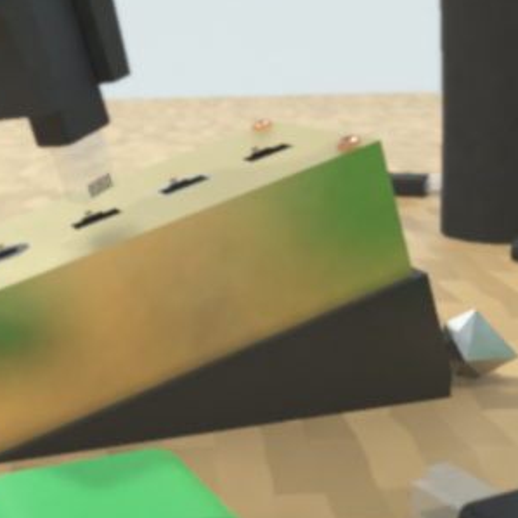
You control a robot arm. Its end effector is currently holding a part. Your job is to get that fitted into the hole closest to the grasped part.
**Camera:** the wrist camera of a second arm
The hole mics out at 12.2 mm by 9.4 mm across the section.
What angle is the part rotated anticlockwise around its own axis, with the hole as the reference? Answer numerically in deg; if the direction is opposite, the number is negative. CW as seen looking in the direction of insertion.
+31.0

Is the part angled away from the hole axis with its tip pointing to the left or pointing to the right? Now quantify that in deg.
left, 1.0°

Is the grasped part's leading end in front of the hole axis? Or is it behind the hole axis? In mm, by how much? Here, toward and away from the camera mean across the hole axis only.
in front, 1 mm

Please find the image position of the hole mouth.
x=96, y=218

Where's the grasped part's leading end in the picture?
x=93, y=194

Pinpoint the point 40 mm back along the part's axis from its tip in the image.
x=41, y=32

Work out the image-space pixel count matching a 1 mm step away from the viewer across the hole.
1.0

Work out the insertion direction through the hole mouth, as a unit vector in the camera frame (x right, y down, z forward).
[0.30, 0.91, 0.30]

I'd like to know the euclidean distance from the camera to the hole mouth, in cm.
24.2 cm

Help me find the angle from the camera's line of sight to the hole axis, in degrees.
76.4°

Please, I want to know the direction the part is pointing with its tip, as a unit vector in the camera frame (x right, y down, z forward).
[0.27, 0.90, 0.34]

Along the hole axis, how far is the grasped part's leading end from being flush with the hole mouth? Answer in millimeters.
6 mm
